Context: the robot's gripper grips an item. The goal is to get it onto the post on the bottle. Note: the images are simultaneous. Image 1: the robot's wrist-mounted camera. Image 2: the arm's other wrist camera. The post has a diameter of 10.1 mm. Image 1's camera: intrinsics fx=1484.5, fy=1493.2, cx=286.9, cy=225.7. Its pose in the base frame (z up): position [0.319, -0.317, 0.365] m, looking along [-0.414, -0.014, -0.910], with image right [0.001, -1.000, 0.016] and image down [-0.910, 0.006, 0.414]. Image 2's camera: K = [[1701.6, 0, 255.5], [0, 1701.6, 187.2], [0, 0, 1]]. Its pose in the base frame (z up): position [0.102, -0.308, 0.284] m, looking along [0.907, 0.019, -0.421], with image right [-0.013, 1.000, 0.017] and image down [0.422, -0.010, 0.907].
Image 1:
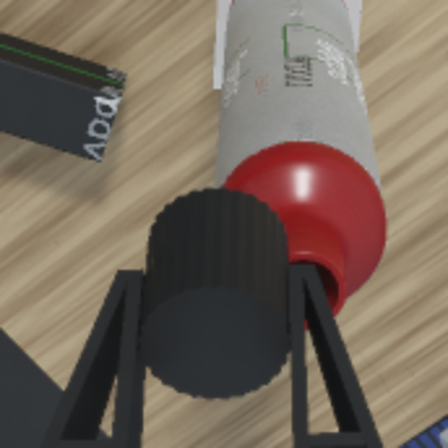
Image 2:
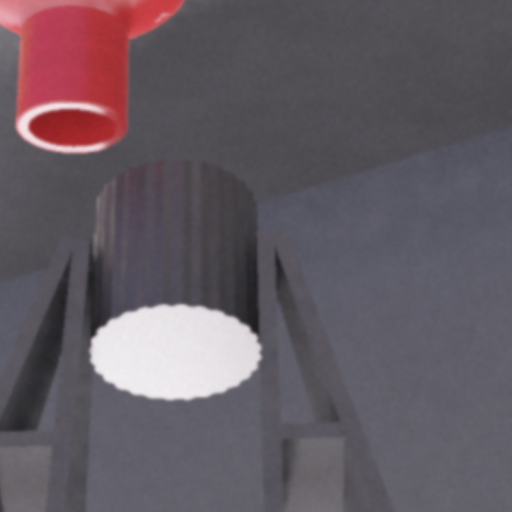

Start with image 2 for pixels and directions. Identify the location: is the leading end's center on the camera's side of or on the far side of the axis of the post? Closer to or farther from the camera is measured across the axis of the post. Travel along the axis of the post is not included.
Far side
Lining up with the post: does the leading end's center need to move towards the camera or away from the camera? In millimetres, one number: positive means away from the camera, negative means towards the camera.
-7.7
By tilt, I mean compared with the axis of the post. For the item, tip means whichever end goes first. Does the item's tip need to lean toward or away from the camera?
It needs to lean toward the camera.
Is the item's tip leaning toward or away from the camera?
It's leaning away from the camera.
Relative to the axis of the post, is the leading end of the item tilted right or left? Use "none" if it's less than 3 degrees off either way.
none
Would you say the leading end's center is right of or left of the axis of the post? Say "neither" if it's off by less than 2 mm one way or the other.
Right
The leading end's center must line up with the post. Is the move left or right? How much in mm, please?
9.9 mm left
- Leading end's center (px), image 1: [218, 243]
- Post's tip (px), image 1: [303, 292]
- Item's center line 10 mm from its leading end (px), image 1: [216, 304]
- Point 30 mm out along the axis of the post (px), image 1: [310, 434]
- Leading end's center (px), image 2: [177, 209]
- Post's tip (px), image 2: [72, 128]
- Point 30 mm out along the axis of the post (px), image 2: [62, 444]
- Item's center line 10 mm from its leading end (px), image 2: [176, 296]
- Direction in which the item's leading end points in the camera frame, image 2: [-0.02, -0.78, 0.62]
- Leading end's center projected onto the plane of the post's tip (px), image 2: [177, 166]
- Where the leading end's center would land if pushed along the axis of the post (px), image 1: [219, 226]
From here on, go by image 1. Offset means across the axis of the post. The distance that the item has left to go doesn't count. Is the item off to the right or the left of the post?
It's off to the left.
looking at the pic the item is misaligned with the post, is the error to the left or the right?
to the left
